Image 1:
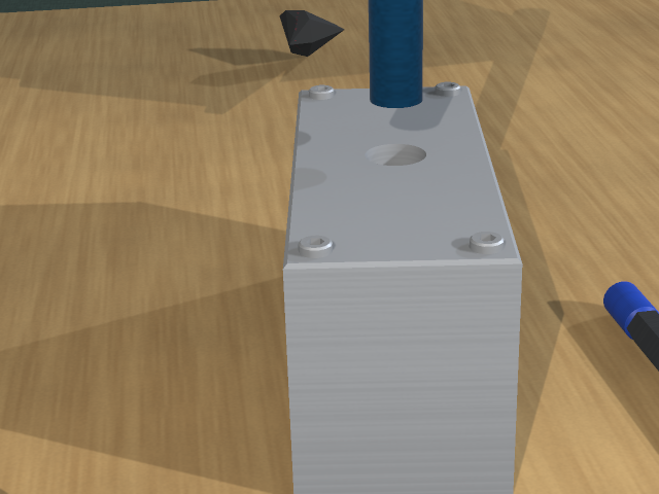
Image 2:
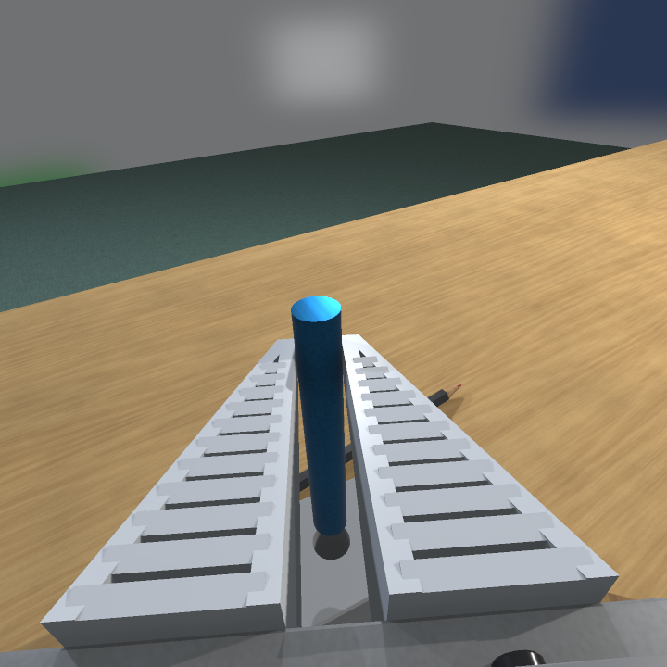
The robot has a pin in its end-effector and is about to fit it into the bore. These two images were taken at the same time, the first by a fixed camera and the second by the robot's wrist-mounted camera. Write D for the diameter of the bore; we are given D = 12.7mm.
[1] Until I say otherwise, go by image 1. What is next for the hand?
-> It's lined up and straight, so slide it straight in.
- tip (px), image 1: (396, 99)
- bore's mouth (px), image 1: (395, 154)
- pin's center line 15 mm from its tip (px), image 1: (395, 26)
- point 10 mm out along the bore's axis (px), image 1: (395, 108)
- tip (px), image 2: (330, 520)
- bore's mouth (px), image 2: (331, 540)
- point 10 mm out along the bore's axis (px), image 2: (330, 523)
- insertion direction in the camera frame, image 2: [0.04, 0.82, 0.57]
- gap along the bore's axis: 11.9 mm
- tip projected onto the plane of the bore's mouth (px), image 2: (331, 540)
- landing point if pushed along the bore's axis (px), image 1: (396, 154)
